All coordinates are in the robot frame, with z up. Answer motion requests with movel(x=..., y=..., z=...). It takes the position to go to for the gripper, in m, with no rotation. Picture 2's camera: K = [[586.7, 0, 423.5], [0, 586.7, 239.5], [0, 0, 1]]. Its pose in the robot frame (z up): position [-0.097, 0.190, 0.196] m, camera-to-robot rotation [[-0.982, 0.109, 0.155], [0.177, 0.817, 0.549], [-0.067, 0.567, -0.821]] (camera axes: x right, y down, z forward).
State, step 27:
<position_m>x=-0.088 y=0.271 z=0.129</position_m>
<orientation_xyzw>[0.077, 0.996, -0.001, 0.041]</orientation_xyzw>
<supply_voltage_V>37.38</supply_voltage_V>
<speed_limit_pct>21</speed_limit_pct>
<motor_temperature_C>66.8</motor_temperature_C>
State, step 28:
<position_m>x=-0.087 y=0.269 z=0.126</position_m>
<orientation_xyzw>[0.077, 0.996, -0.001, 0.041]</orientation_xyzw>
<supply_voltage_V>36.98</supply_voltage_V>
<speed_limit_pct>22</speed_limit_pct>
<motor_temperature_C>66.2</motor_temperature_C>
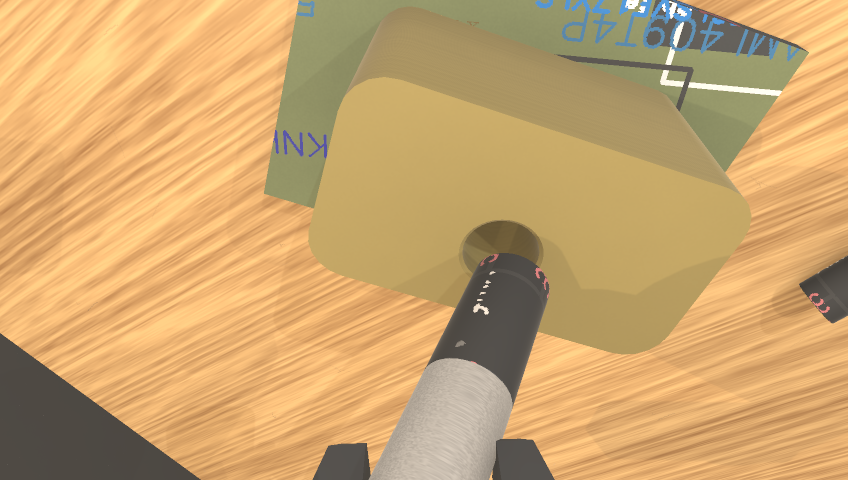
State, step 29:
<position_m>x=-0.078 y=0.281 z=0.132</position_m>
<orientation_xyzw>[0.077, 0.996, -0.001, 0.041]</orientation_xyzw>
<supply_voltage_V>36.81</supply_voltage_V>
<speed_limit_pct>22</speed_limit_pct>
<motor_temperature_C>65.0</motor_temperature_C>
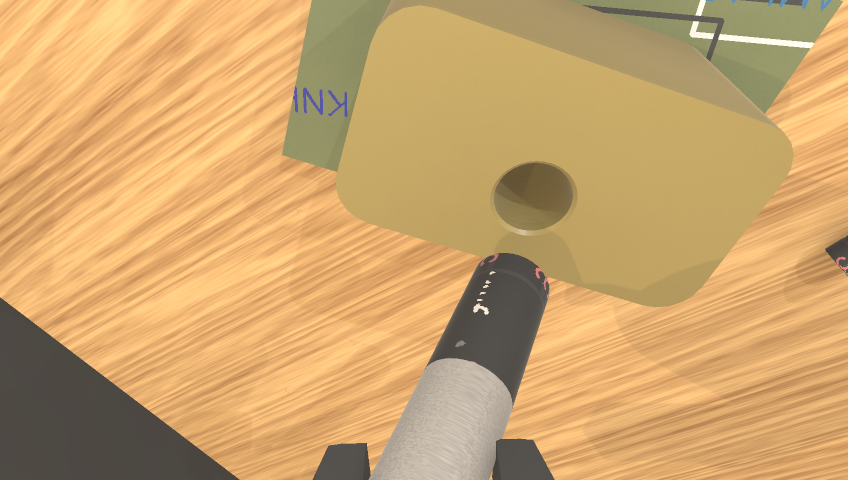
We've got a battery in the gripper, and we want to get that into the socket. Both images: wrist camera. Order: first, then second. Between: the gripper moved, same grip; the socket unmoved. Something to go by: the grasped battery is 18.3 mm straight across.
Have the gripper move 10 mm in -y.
movel(x=-0.078, y=0.271, z=0.132)
